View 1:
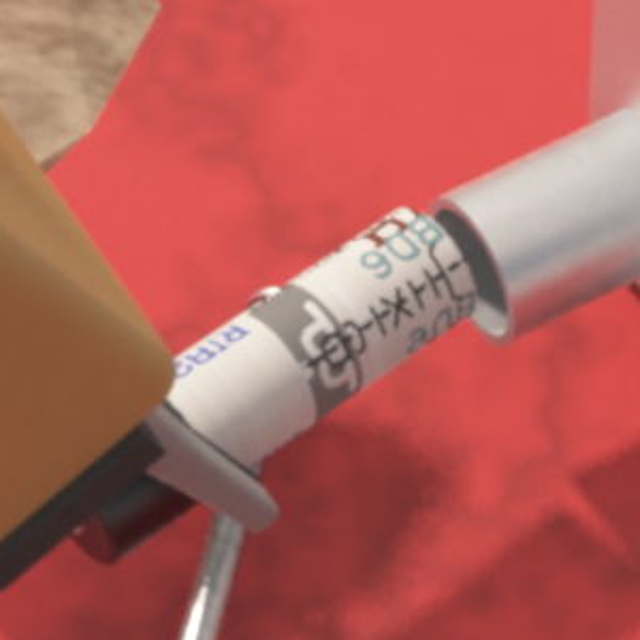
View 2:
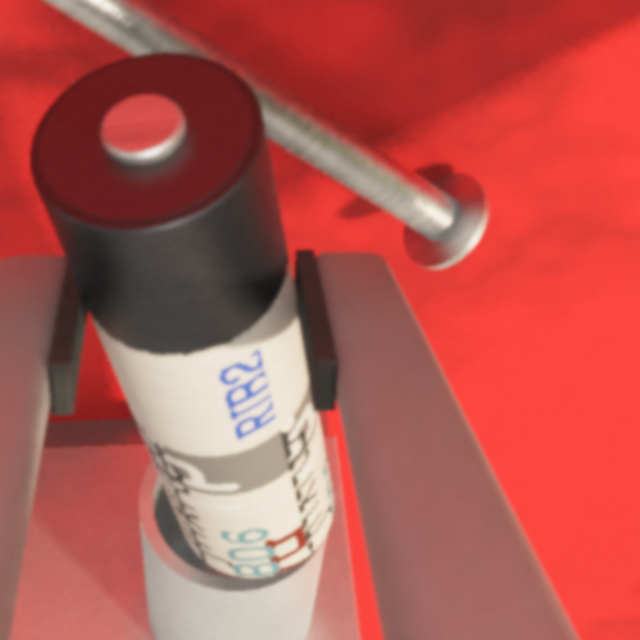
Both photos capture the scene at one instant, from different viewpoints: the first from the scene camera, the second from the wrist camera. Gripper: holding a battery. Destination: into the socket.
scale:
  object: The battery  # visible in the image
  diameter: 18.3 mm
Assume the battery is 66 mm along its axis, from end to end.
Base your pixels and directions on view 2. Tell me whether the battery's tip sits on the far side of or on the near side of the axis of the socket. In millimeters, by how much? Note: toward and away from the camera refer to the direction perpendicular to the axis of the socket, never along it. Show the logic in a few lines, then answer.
View 2: tip at (256, 506), socket at (234, 501)
View 1: tip at (435, 261), socket at (470, 272)
Let g be the gap along the axis, d the offset away from view 2's camera, and s the offset to the right in view 2
s ≈ 2.7 mm
In view 2 it looks -0.4 mm out along the axis: 0.45 g + 0.89 d - 0.02 s = -0.4
In view 1 it looks 3.8 mm out along the axis: 0.94 g + 0.3 d + 0.16 s = 3.8
Solving: g = 4.4 mm, d = -2.6 mm
Final answer: 2.6 mm to the near side
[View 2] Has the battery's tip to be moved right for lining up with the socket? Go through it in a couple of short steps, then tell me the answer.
Tip at (256, 506), socket at (234, 501)
Gap along the axis ≈ 4.4 mm
Pushed straight in, it lands at (255, 522)
Its miss has a component of 22.0 px right
Scale that way ≈ 8.23 px/mm
Offset = 22.0 / 8.23 = 2.7 mm
Final answer: no
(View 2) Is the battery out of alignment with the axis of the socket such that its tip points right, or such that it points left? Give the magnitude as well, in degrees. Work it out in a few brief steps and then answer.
Tip at (256, 506)
50 mm back along its center line: (180, 252)
If it were straight, that would be at (277, 242)
The difference has a component of 96.6 px left
At about 11.68 px/mm, that's 96.6 / 11.68 = 8.3 mm
Its back end leans asin(8.3 / 50) = 10° that way, so its tip points right
Final answer: 10 degrees right
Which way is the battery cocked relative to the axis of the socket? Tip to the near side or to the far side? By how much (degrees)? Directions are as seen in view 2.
1 degree to the far side
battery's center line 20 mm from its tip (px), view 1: (329, 334)
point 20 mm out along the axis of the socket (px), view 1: (351, 330)
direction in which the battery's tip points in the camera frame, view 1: [0.74, -0.48, 0.48]
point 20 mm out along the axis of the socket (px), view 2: (238, 418)
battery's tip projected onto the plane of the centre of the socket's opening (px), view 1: (462, 248)
